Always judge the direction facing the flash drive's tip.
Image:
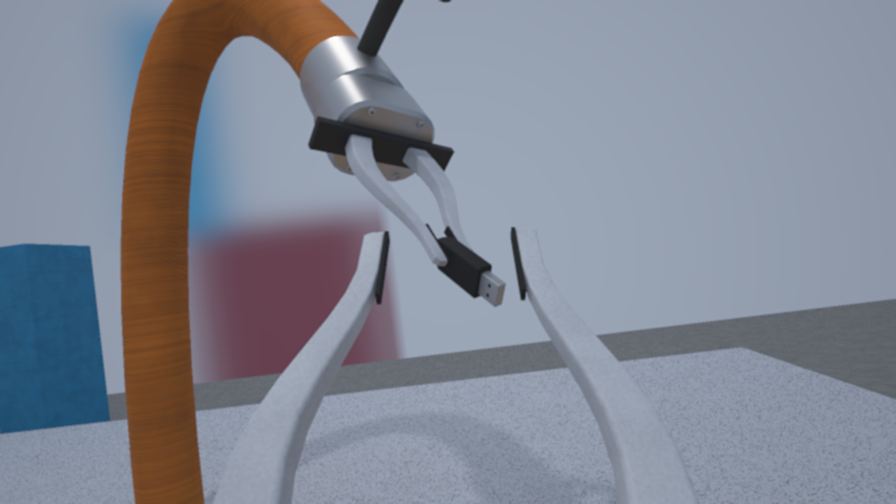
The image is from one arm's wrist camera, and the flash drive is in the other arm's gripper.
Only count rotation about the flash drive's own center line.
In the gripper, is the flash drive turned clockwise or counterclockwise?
counterclockwise
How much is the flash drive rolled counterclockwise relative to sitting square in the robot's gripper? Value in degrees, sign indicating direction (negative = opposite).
16
